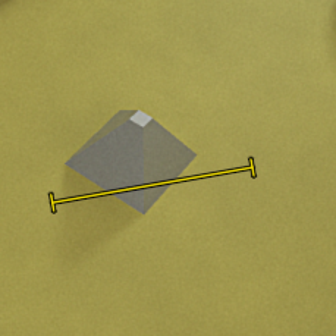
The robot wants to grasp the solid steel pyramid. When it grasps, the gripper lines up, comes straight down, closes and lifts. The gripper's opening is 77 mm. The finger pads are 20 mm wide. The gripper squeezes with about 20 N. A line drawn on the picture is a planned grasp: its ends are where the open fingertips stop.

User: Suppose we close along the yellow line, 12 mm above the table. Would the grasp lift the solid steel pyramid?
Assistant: No.
